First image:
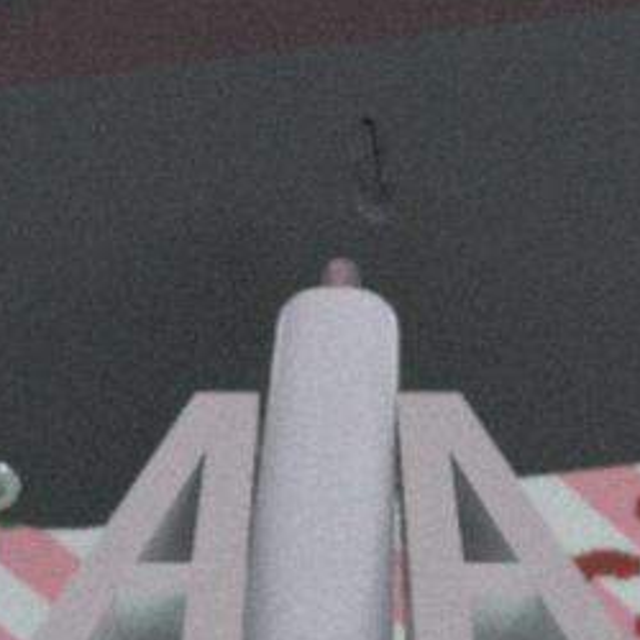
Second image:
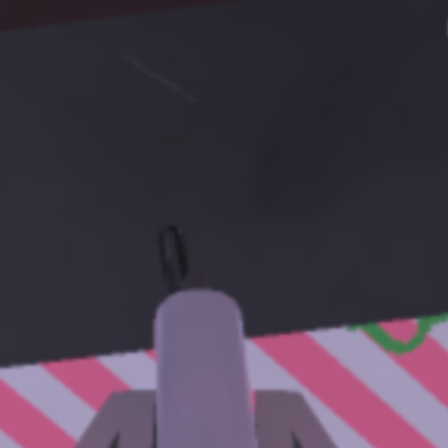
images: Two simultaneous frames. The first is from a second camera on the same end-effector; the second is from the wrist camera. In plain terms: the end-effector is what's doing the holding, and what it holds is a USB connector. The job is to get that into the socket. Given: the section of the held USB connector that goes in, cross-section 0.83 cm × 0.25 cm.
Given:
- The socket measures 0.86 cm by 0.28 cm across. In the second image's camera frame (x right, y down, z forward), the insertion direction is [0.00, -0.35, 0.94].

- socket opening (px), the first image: (371, 169)
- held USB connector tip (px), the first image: (341, 311)
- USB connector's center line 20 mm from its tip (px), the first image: (330, 467)
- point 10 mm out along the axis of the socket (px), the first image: (374, 224)
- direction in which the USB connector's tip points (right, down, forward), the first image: [0.04, -0.34, 0.94]
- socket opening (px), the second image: (174, 261)
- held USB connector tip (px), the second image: (195, 309)
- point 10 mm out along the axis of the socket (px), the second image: (172, 304)
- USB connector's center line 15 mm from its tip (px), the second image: (201, 386)
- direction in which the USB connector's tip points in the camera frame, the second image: [-0.04, -0.33, 0.94]
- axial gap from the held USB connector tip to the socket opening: 17 mm
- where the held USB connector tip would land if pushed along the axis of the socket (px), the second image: (196, 234)
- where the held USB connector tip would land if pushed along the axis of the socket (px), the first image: (340, 209)

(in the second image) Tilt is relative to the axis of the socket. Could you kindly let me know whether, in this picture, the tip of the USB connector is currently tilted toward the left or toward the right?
The tip is tilted toward the left.

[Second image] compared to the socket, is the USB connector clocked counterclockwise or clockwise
clockwise

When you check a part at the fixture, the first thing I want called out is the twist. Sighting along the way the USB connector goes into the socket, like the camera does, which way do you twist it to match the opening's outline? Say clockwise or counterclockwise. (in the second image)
counterclockwise

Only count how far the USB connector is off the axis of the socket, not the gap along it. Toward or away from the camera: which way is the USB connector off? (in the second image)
Toward the camera

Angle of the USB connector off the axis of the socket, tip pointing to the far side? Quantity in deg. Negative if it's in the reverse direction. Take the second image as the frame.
1.0

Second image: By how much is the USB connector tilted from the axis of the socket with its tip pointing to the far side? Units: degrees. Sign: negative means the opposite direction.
1.0

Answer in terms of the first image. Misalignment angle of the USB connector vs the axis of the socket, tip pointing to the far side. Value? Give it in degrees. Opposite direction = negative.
-0.9
